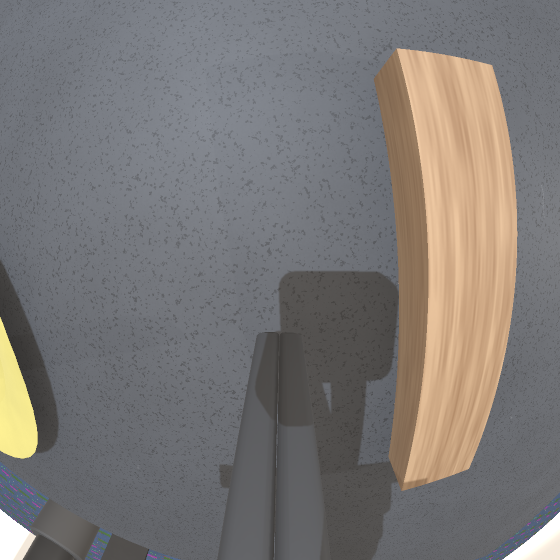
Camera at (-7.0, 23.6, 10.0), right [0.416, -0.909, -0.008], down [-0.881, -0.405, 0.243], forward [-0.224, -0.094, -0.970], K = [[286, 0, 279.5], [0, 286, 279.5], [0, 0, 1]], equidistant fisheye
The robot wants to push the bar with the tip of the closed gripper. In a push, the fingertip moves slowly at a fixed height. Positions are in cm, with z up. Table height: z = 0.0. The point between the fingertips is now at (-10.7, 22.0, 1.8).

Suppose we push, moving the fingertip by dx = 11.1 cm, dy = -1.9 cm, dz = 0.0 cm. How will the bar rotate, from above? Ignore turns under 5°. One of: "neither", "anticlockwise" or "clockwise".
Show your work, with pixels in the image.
The push goes from (279, 341) to (463, 77).
In the image, it goes mostly up.
The center of mass is at (455, 309). Projected to the push's height, it's at (463, 314).
The push's line passes left of the center of mass.
Pushing up, left of the center of mass, turns it clockwise.
Answer: clockwise

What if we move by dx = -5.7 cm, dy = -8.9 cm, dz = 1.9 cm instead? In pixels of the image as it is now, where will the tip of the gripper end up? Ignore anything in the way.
(401, 516)

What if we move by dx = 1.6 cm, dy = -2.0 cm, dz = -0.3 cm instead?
(355, 319)

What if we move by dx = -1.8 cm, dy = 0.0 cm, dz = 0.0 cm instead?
(257, 382)

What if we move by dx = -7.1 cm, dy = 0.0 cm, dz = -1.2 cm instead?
(217, 447)

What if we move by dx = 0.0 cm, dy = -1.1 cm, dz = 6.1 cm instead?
(338, 531)
